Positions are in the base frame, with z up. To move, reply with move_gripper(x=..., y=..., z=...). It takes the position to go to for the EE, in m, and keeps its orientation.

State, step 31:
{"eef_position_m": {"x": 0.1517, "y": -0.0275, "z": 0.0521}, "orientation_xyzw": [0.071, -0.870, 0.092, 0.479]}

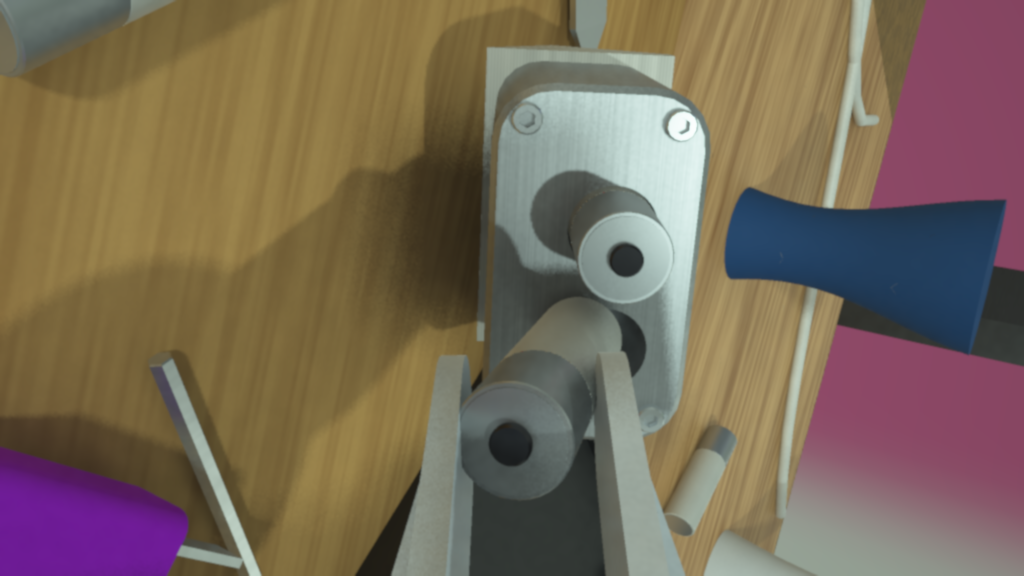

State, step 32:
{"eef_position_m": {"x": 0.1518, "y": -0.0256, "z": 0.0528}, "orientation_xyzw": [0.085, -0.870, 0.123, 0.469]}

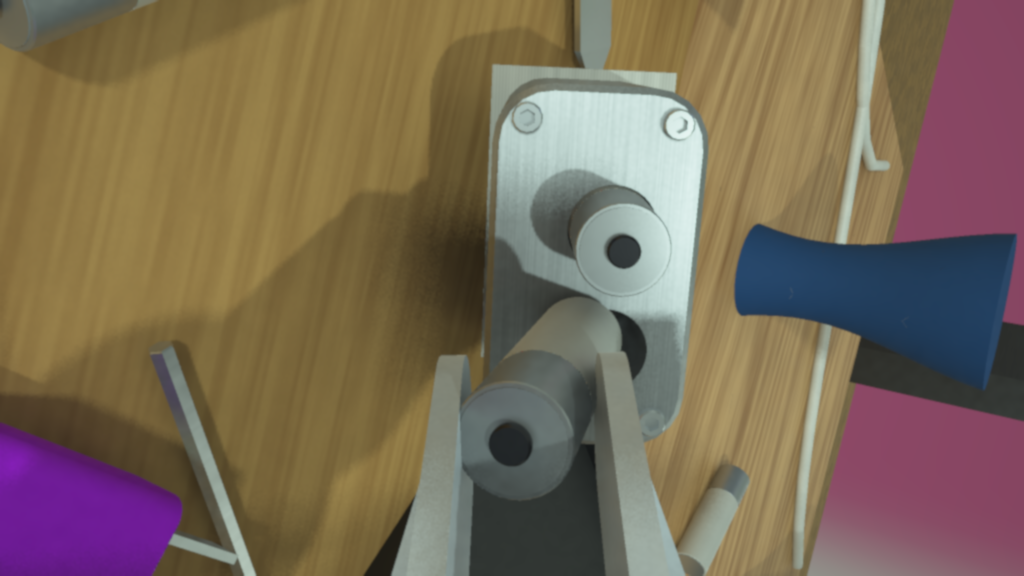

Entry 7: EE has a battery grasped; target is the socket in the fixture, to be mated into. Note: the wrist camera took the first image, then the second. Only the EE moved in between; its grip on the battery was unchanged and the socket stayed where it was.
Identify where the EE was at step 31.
{"x": 0.1517, "y": -0.0275, "z": 0.0521}
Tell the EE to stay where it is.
move_gripper(x=0.1518, y=-0.0256, z=0.0528)
